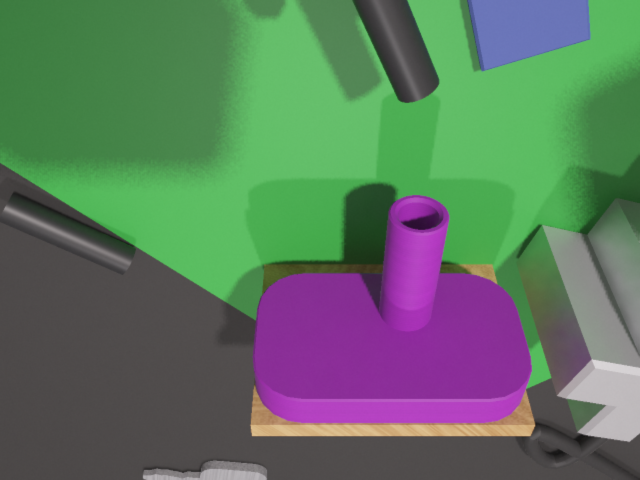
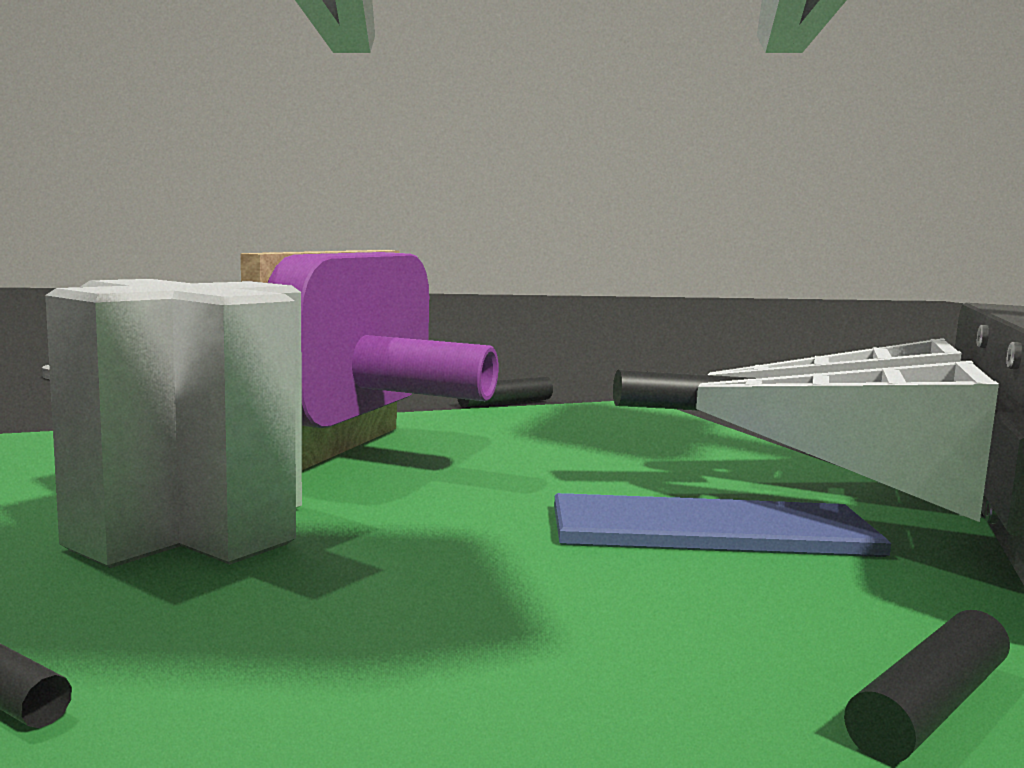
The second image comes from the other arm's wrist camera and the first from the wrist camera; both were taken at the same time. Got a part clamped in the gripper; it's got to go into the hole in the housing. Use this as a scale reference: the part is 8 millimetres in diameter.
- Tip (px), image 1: (418, 88)
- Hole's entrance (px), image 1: (419, 213)
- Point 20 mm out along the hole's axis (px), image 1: (430, 132)
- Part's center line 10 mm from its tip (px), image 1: (397, 40)
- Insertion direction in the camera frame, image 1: [0.00, 0.72, 0.69]
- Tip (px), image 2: (617, 387)
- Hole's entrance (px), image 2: (489, 373)
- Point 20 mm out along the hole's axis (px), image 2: (575, 381)
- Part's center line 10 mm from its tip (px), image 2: (661, 390)
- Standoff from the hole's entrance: 28.8 mm
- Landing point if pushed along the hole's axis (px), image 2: (494, 375)
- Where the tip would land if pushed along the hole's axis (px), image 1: (403, 210)
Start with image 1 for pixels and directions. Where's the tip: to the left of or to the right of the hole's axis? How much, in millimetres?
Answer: 3.3 mm left
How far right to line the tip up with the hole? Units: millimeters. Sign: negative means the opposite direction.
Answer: 3.3
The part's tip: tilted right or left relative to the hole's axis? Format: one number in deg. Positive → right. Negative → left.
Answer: 26
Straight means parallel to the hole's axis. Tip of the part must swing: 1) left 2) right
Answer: 1
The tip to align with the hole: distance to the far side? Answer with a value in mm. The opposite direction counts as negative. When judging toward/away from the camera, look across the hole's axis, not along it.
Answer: -0.3
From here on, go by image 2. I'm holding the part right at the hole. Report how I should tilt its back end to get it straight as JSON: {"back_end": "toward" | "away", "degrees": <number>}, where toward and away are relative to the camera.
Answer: {"back_end": "toward", "degrees": 26}
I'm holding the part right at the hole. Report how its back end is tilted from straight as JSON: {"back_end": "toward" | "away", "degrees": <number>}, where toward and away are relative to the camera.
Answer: {"back_end": "away", "degrees": 26}
